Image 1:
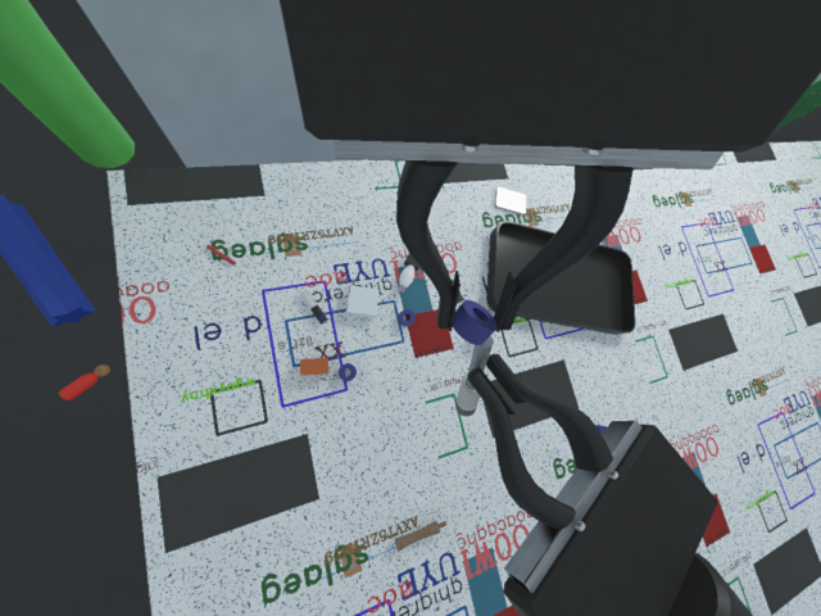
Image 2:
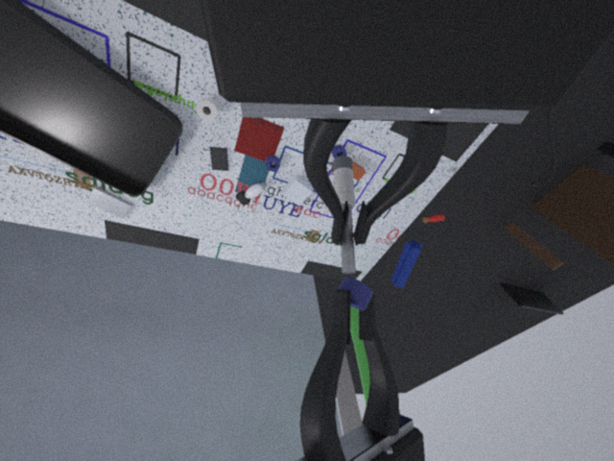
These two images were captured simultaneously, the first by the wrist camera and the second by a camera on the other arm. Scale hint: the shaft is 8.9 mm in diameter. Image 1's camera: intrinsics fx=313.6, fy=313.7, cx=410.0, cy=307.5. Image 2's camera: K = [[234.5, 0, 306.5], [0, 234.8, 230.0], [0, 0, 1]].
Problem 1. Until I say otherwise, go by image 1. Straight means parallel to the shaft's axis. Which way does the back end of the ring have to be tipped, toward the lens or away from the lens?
Toward the lens

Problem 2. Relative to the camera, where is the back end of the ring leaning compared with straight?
Away from the camera

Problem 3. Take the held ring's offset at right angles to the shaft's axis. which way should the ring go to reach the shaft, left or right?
right

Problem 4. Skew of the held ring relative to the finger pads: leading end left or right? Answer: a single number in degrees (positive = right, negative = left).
-30
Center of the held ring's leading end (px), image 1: (466, 330)
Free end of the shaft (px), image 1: (485, 340)
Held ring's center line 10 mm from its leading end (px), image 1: (479, 316)
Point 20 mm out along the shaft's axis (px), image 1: (492, 316)
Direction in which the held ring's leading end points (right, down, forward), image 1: [-0.52, 0.71, 0.48]
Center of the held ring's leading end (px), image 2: (358, 286)
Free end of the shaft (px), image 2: (349, 272)
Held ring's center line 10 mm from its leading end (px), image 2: (351, 299)
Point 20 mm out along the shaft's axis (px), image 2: (350, 304)
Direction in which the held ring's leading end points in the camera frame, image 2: [0.53, -0.73, 0.44]
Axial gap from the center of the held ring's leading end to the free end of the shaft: 8.3 mm
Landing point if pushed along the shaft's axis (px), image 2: (357, 274)
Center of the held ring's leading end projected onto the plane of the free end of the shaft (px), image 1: (464, 339)

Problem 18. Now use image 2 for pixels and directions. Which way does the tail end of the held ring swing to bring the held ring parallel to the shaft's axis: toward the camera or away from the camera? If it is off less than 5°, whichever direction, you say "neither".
Away
